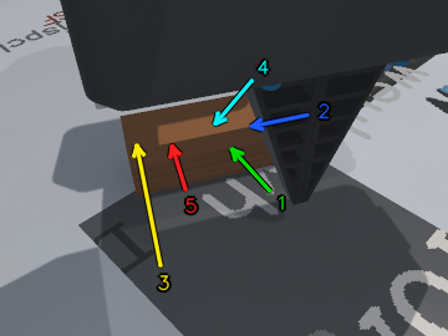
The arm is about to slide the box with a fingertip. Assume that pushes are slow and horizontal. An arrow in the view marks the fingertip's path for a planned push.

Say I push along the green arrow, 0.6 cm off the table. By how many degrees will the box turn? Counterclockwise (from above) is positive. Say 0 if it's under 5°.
18
